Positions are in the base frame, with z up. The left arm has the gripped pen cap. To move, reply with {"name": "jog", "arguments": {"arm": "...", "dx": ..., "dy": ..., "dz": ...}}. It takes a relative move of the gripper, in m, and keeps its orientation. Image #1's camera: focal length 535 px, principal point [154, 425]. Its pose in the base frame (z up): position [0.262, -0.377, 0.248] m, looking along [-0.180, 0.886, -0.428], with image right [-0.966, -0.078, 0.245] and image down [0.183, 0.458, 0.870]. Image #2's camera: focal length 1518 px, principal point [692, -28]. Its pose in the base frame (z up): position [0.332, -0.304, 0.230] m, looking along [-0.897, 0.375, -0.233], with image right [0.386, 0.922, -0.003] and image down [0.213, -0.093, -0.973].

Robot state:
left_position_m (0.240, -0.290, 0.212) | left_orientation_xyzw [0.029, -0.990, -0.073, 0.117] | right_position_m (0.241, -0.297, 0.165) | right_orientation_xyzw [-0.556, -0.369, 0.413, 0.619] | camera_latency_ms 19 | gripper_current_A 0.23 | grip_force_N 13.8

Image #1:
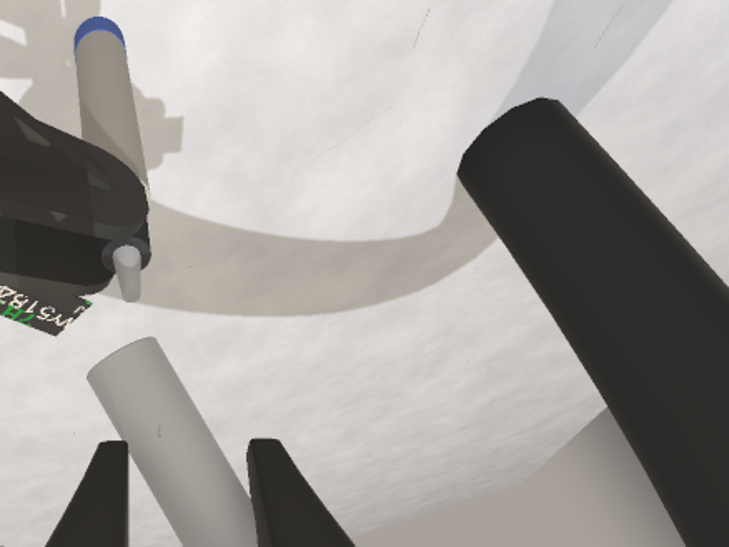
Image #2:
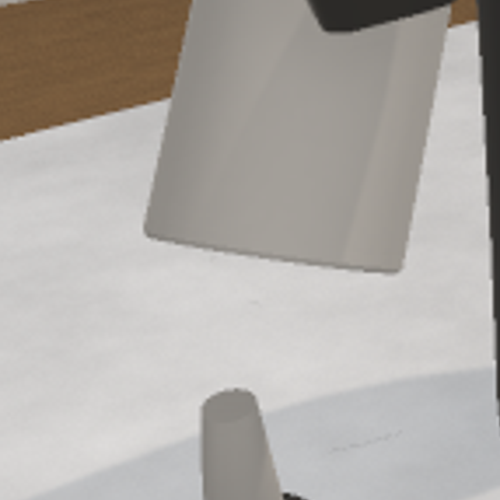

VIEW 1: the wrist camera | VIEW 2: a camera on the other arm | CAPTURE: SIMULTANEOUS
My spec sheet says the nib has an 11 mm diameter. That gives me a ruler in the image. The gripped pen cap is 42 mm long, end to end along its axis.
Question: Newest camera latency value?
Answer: 19 ms
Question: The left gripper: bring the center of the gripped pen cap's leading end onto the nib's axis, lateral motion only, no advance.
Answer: {"name": "jog", "arguments": {"arm": "left", "dx": -0.003, "dy": -0.003, "dz": 0.000}}
